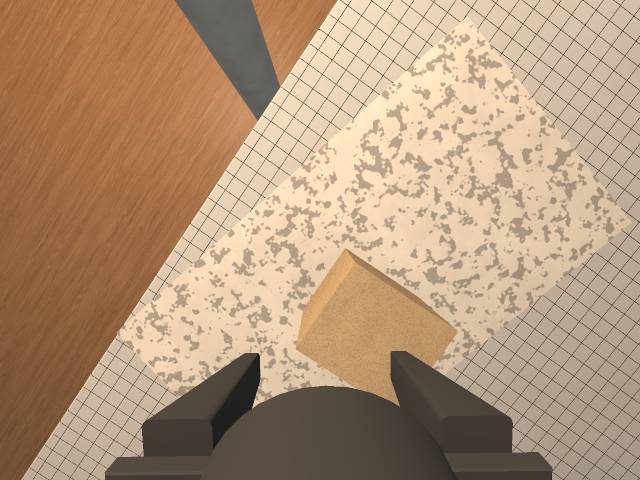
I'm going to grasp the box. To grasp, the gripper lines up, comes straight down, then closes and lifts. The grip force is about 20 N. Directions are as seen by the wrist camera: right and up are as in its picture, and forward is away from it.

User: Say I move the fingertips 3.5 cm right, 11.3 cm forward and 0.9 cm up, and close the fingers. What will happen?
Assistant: A finger hits the box on the way in.
